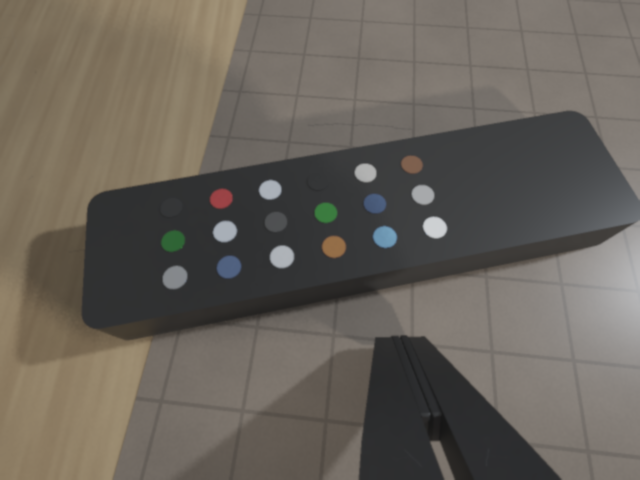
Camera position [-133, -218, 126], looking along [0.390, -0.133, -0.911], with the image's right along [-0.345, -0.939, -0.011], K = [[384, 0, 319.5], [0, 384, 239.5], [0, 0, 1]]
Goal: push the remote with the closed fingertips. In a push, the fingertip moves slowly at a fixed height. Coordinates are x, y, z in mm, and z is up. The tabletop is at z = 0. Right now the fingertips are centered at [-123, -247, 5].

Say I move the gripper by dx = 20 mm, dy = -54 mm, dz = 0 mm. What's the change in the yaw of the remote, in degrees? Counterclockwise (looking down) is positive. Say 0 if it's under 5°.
7
